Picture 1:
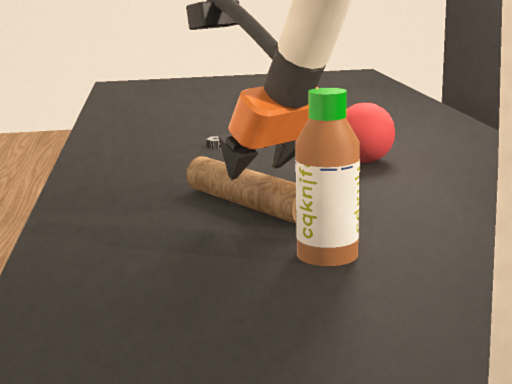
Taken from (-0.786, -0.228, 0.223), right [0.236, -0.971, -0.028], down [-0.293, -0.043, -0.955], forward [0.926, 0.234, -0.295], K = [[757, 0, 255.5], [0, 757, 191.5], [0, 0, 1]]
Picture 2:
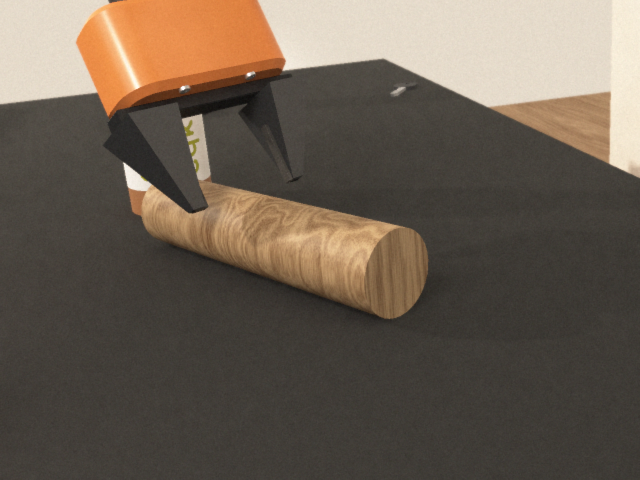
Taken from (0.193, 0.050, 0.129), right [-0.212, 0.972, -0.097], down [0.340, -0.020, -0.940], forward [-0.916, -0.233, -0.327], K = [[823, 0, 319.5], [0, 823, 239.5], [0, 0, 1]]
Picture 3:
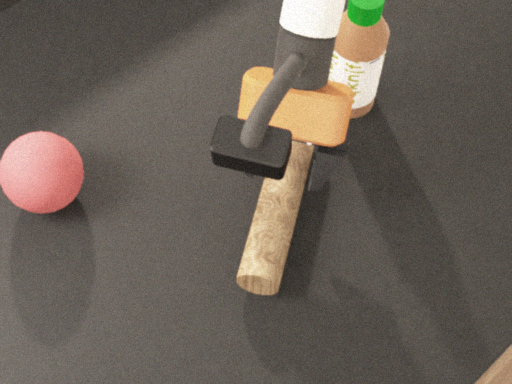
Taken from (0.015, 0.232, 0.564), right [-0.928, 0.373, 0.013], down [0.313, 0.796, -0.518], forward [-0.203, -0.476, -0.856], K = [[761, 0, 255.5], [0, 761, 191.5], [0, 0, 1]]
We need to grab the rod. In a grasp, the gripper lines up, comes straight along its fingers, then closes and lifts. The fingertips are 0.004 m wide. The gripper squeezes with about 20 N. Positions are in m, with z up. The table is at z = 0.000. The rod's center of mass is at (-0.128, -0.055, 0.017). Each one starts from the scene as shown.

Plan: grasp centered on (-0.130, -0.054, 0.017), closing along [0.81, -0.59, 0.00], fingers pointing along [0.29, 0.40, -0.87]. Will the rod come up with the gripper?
Yes

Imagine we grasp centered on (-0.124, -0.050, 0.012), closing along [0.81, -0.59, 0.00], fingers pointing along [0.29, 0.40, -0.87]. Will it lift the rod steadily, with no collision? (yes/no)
yes

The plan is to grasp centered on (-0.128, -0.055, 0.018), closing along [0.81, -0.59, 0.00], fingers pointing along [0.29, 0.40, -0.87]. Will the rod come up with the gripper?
Yes

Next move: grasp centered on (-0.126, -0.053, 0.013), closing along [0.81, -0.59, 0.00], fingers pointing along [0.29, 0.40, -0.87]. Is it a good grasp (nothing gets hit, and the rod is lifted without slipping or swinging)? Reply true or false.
true
